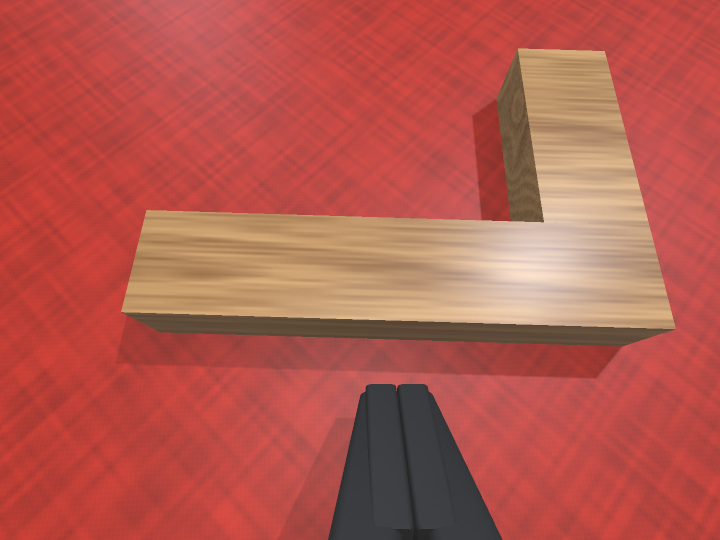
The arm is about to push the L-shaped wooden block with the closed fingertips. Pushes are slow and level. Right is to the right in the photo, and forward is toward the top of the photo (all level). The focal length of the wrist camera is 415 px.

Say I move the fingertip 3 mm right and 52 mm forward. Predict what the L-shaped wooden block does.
It slides, and turns clockwise by about 15° (seen from above).
